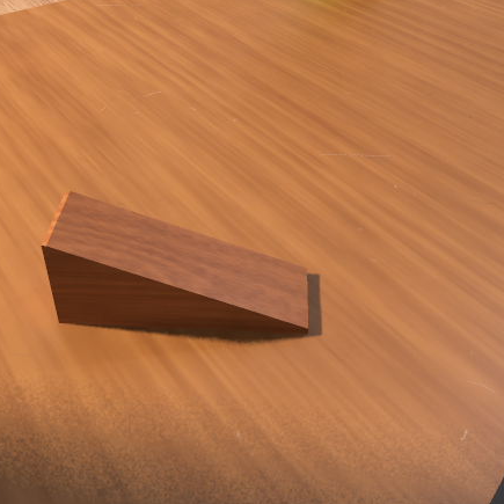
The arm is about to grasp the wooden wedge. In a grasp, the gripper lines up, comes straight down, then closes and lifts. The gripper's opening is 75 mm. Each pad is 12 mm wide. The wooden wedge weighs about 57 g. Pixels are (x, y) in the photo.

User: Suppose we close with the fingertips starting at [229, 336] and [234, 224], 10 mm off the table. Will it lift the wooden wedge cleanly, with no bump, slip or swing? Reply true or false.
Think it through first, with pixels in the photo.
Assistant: Way in: clear.
The fingers overlap it by 7 mm from their tips.
Width at the pads: 38 mm
Once gripped, the pads press on it head-on.
Weight: about 57 g
Center of mass: [149, 271], 35 mm horizontally from the middle of where it's gripped
The pads can hold that.
Answer: true
